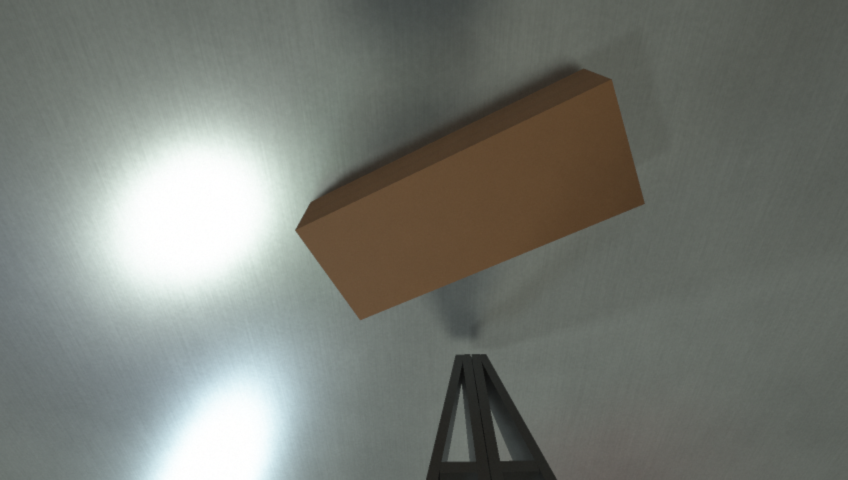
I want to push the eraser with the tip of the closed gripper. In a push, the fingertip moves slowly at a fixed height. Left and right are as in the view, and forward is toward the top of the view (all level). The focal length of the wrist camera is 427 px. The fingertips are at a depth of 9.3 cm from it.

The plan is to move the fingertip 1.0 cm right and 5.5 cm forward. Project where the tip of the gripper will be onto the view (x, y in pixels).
[553, 101]

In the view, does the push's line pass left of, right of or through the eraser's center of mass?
Right of it

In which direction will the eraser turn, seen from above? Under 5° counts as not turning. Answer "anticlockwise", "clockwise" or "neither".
anticlockwise

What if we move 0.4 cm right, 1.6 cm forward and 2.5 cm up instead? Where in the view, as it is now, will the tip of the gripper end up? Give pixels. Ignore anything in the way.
[521, 412]
